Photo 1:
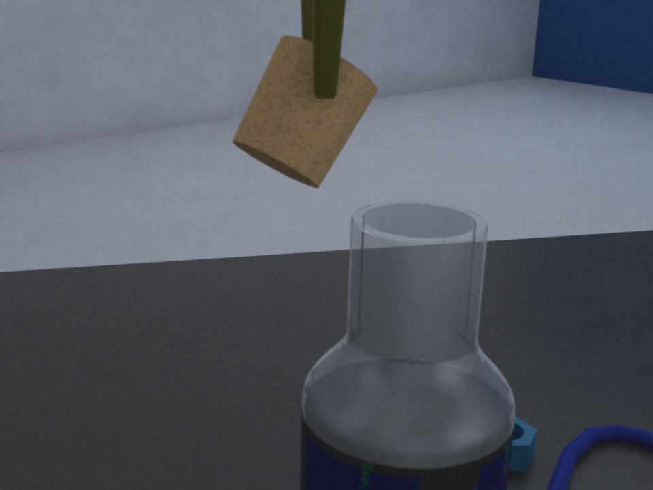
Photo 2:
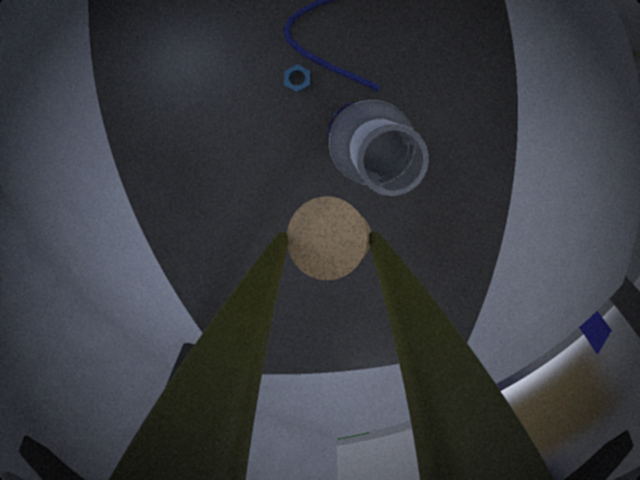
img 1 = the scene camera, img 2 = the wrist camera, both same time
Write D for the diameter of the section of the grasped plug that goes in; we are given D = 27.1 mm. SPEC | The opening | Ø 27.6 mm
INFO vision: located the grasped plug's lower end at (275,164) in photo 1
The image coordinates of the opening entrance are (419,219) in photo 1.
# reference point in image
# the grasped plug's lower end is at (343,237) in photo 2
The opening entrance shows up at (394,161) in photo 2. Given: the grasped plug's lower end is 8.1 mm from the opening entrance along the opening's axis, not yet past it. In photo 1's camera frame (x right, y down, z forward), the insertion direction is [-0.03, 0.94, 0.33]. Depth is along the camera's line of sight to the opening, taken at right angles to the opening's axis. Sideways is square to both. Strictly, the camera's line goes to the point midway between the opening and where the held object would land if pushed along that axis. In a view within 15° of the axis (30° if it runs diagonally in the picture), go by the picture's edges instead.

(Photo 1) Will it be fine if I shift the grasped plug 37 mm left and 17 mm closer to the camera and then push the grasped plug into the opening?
Not yet. That move goes the wrong way. Tilt the grasped plug's tail end 26° left and 23° closer to the camera, pivoting on its leading end. Shift the grasped plug 37 mm right and 17 mm closer to the camera. Then guide it straight in.
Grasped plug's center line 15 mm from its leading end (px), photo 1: (302,114)
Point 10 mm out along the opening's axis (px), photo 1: (421,179)
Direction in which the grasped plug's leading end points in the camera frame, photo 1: [-0.47, 0.88, -0.05]
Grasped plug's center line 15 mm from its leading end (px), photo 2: (335,237)
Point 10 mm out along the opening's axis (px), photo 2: (400,167)
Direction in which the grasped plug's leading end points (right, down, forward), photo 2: [0.31, -0.02, 0.95]
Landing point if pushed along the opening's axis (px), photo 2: (342,228)
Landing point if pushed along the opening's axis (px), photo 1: (275,194)
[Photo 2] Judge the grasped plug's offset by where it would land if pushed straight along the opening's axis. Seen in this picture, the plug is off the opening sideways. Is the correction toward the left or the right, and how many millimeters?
Toward the right, 35 mm
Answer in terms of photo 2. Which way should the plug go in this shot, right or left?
It should go right.
